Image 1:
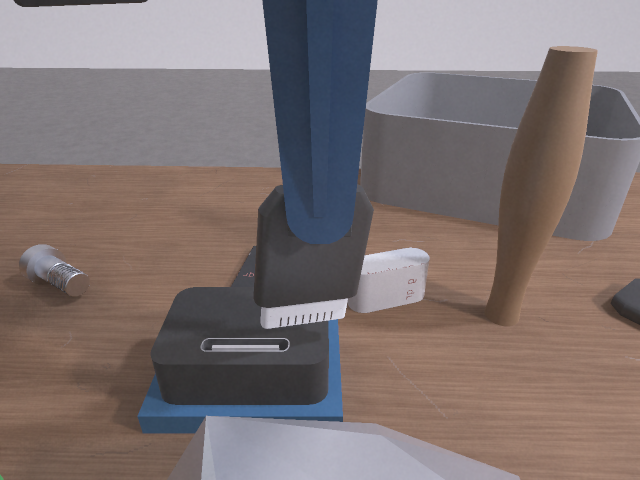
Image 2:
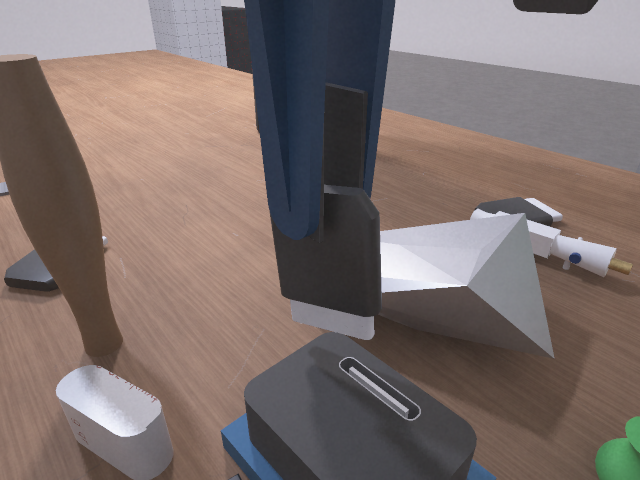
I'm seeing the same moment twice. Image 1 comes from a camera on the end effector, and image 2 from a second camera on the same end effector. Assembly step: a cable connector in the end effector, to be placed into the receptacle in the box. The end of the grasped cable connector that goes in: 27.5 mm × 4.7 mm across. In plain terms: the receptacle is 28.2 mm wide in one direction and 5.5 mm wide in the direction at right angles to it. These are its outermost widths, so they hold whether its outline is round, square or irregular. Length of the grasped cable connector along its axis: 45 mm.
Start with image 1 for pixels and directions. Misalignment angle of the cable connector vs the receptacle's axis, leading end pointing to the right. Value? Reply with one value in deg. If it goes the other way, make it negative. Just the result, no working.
-7
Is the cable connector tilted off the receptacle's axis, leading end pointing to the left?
Yes
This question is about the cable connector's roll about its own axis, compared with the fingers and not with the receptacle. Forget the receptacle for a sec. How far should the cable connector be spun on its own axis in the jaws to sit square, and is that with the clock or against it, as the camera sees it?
19 degrees with the clock
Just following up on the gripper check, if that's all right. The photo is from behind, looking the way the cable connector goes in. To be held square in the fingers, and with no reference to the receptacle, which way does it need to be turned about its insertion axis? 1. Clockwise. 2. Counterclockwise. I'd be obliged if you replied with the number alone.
1
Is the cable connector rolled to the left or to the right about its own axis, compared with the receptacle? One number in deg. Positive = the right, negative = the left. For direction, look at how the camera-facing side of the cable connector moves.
19
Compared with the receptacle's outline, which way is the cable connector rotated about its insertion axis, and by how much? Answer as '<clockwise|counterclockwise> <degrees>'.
counterclockwise 19
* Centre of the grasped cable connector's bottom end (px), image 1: [303, 319]
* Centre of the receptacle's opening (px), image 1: [245, 344]
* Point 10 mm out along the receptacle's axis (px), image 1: [242, 321]
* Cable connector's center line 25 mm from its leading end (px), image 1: [312, 252]
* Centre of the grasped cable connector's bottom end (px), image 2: [331, 326]
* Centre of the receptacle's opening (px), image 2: [377, 386]
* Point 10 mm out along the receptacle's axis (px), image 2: [379, 361]
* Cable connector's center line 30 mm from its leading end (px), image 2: [324, 239]
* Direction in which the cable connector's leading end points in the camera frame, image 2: [0.08, 0.90, 0.43]
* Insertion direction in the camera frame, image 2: [0.00, 0.86, 0.51]
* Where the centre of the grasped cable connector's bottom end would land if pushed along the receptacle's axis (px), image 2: [331, 351]
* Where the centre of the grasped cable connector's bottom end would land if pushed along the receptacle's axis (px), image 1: [304, 344]
